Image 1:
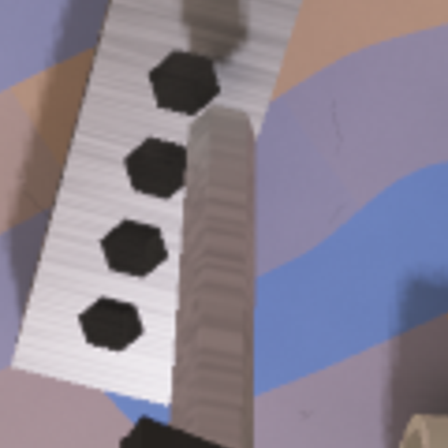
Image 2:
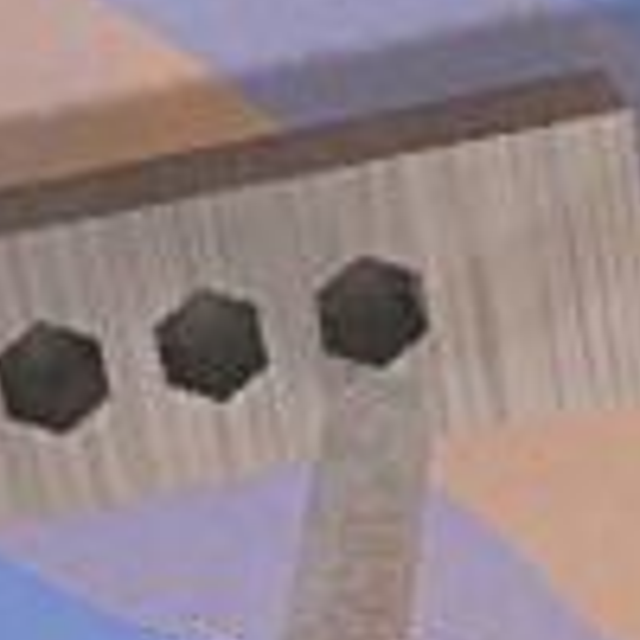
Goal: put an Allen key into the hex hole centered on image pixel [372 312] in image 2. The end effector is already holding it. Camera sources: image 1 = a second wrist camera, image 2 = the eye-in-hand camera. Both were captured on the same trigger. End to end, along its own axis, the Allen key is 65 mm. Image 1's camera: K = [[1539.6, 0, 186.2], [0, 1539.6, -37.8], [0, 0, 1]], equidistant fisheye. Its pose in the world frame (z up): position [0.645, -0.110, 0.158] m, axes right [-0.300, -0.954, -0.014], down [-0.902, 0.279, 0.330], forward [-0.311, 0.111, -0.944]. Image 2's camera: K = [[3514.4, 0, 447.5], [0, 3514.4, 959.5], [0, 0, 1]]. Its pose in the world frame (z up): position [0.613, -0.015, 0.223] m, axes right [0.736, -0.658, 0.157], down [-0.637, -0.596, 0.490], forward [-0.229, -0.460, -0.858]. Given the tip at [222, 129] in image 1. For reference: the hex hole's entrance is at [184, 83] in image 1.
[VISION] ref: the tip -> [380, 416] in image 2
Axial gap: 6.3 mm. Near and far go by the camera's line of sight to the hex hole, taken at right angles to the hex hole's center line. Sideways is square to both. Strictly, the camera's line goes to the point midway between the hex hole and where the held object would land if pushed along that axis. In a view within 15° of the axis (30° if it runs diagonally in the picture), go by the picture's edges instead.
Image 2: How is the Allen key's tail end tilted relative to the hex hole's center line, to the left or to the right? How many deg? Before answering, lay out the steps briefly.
Tip at [380, 416]
20 mm back along its center line: [357, 563]
If it were straight, that would be at [430, 542]
The difference has a component of 75.4 px to the left
At about 17.64 px/mm, that's 75.4 / 17.64 = 4.3 mm
Its tail end leans asin(4.3 / 20) = 12° that way, so its tip points to the right
So: left, 12 degrees
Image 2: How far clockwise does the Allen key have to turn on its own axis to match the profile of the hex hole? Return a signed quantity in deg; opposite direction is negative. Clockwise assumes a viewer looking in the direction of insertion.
2
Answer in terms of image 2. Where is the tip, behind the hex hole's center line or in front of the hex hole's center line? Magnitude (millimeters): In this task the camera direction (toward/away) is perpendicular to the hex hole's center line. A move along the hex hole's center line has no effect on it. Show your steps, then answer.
Image 2: tip at [380, 416], hex hole at [372, 312]
Image 1: tip at [222, 129], hex hole at [184, 83]
Let g be the gap along the axis, d the offset away from image 2's camera, and s the offset to the right in image 2
s ≈ -1.9 mm
In image 2 it looks 6.0 mm out along the axis: 0.35 g + 0.94 d + 0.01 s = 6.0
In image 1 it looks 4.4 mm out along the axis: 0.4 g + 0.03 d - 0.91 s = 4.4
Solving: g = 6.4 mm, d = 4.0 mm
So: behind, 4.0 mm
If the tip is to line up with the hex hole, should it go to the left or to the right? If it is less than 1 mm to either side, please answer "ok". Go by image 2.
right
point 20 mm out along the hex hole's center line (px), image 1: [181, 172]
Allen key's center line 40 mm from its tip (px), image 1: [211, 435]
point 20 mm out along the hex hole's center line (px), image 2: [420, 428]
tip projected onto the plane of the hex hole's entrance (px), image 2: [366, 380]
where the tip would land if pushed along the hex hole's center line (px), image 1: [222, 102]
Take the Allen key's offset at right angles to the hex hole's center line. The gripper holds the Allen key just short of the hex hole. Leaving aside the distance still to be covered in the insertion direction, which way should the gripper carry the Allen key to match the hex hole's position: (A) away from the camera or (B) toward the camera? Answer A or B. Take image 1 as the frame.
B
